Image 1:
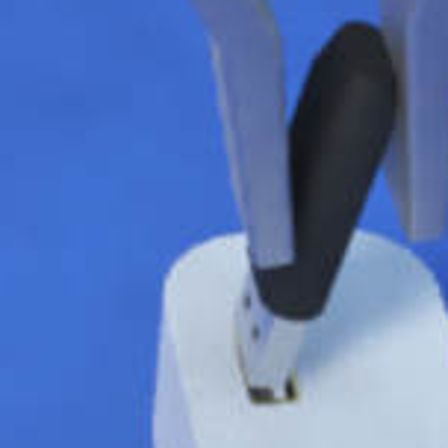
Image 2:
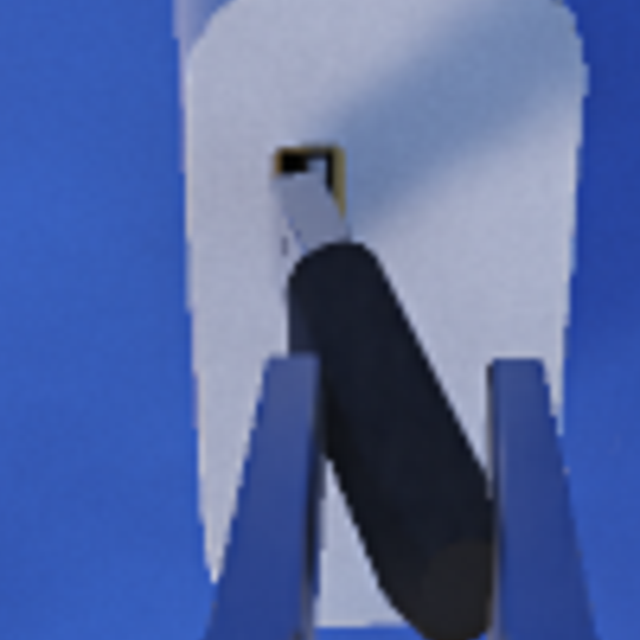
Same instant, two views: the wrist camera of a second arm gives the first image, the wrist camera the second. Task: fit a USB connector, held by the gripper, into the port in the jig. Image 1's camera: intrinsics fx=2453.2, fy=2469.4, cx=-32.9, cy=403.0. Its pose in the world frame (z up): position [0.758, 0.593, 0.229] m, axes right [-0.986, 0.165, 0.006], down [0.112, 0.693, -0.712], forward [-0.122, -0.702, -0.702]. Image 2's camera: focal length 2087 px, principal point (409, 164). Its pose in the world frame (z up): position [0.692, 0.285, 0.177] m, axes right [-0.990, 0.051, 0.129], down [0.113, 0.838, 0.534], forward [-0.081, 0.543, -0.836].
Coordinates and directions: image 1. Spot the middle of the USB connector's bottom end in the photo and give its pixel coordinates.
(257, 353)
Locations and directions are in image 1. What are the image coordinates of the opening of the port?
(266, 364)
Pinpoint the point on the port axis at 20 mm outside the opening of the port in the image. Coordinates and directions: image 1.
(282, 237)
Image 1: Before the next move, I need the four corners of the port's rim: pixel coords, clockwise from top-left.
(237, 330), (277, 327), (296, 399), (255, 401)
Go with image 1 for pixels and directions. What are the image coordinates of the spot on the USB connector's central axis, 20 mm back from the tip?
(303, 228)
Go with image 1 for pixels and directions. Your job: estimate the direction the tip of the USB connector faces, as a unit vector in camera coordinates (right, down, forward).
[-0.18, 0.69, 0.70]
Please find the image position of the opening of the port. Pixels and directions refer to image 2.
(309, 211)
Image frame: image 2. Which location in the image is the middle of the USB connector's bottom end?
(295, 229)
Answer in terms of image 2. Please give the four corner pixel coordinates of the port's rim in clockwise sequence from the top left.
(279, 153), (337, 150), (337, 268), (282, 271)
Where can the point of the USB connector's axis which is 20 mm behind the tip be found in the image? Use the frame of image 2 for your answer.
(359, 371)
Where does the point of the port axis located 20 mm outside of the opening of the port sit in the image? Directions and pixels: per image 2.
(331, 349)
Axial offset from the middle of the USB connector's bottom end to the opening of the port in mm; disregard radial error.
2.2 mm
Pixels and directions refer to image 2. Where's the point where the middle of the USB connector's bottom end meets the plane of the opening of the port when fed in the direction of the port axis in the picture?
(293, 215)
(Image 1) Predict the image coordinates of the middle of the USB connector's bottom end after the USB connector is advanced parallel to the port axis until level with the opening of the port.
(255, 366)
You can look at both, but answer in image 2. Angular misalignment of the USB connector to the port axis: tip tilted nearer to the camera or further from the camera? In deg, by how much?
Nearer, 2.8°
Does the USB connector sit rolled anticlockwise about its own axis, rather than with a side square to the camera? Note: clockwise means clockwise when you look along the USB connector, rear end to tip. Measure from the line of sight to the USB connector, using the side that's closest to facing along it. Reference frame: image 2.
No
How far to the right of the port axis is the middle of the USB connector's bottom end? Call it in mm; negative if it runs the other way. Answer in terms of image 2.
-1.4
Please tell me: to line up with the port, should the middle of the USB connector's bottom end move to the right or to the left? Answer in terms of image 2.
Right
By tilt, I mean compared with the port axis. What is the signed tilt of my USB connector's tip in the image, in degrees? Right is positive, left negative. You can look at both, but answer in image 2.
-9.7°
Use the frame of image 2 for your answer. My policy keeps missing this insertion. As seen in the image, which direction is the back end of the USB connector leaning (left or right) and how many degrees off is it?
Right, 9.7 degrees
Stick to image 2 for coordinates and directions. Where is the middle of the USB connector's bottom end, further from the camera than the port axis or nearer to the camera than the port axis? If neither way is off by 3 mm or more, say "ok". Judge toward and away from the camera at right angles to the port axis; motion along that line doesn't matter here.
ok
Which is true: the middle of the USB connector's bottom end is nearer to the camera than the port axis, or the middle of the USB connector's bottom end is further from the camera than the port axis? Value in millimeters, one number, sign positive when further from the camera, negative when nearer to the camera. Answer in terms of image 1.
-0.7
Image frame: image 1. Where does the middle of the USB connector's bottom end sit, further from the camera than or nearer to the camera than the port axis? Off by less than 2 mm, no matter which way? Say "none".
none
